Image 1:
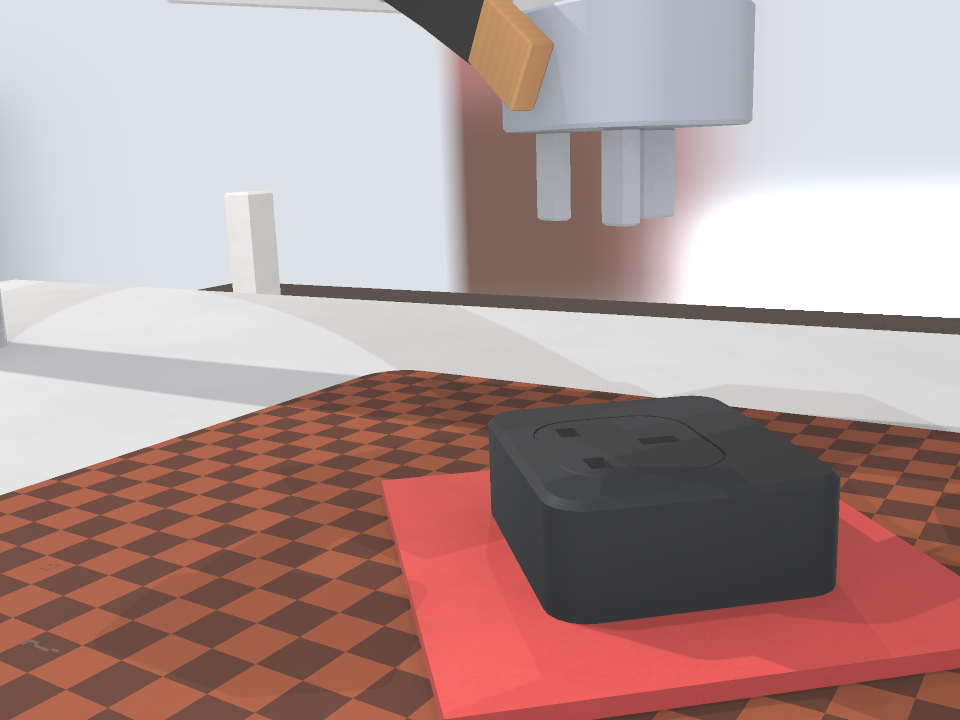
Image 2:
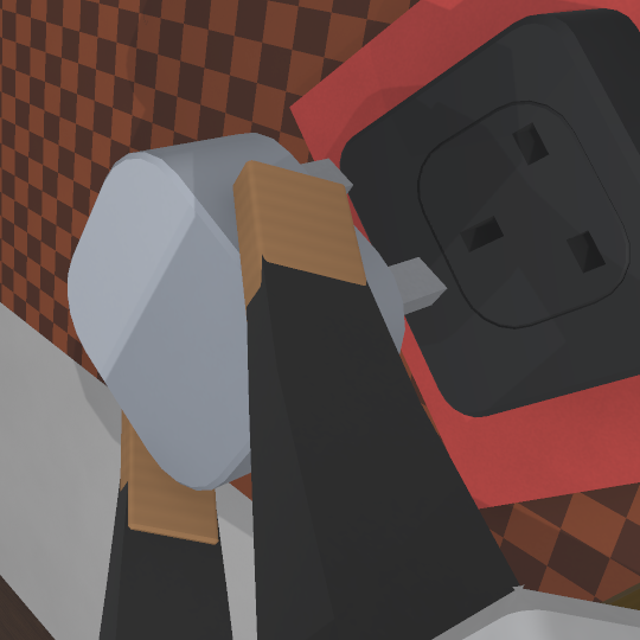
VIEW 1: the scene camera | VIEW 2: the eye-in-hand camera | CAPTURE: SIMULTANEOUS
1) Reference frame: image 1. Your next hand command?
Twist the held power adapter 20° clockwise, as seen from its tail end. Then guide it straight in.

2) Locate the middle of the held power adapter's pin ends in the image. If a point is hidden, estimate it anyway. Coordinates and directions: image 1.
(624, 219)

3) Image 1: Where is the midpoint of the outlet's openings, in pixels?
(625, 443)

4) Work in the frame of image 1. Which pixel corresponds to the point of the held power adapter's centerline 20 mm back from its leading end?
(624, 117)

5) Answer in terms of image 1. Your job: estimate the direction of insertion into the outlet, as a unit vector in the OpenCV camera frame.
[0.04, 0.98, 0.21]

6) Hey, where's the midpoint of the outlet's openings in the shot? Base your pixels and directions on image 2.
(513, 218)

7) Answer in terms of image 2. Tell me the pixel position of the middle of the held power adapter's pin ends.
(349, 267)

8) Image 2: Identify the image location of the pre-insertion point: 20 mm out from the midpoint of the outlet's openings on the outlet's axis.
(449, 237)

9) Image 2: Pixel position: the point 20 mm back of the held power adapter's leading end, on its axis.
(261, 294)

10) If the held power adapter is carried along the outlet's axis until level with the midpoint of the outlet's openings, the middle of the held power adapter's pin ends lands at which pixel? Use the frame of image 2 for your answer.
(513, 218)

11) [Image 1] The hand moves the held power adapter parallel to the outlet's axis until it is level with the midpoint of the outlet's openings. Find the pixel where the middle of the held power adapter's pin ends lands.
(625, 443)
